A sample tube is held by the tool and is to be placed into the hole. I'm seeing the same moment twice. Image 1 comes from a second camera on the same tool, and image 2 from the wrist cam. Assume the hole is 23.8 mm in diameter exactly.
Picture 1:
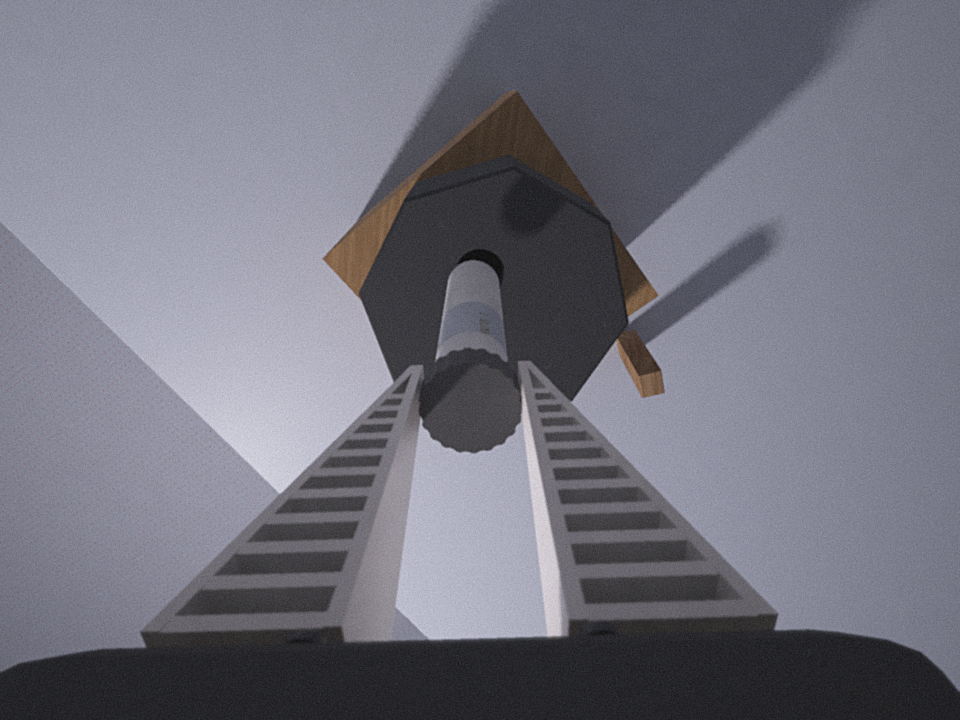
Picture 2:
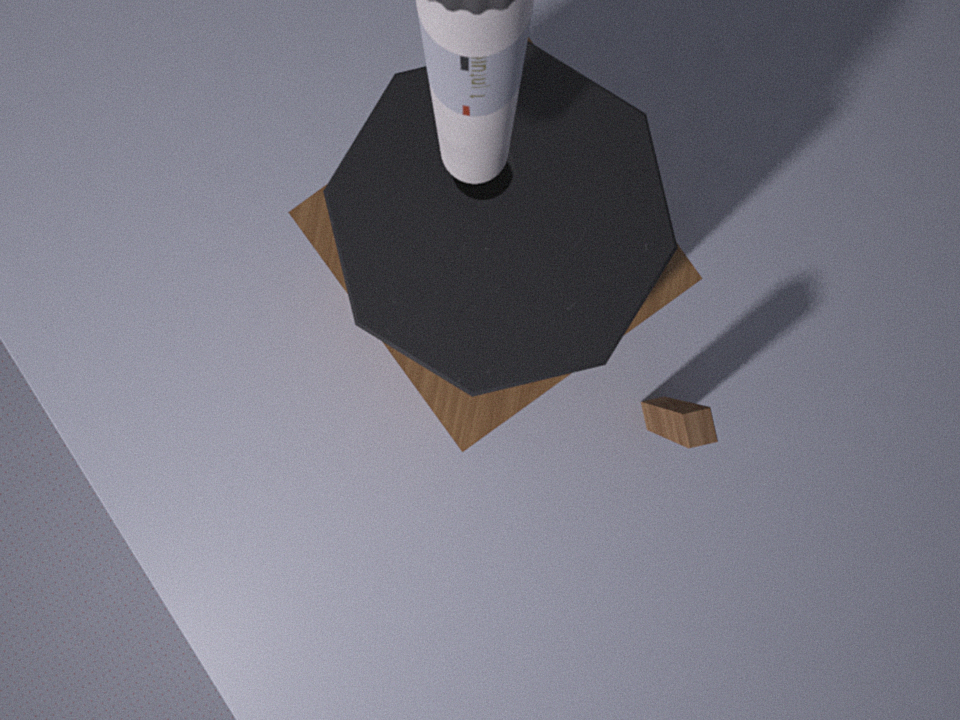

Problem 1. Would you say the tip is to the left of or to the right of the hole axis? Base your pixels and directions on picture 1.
left
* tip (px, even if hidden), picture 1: x=473, y=284
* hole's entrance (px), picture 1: x=480, y=273
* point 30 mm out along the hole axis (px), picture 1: x=480, y=293
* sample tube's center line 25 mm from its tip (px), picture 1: x=473, y=303
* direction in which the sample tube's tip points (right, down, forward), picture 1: [0.00, -0.43, 0.90]
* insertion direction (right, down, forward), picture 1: [0.01, -0.43, 0.90]
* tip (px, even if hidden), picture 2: x=474, y=150
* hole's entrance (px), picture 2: x=482, y=168
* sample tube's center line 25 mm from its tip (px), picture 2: x=474, y=120
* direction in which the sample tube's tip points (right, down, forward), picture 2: [0.00, -0.01, 1.00]
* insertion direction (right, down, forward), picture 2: [0.00, -0.01, 1.00]
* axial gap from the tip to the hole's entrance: 18.1 mm
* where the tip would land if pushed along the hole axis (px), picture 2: x=474, y=167
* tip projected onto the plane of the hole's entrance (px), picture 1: x=473, y=273
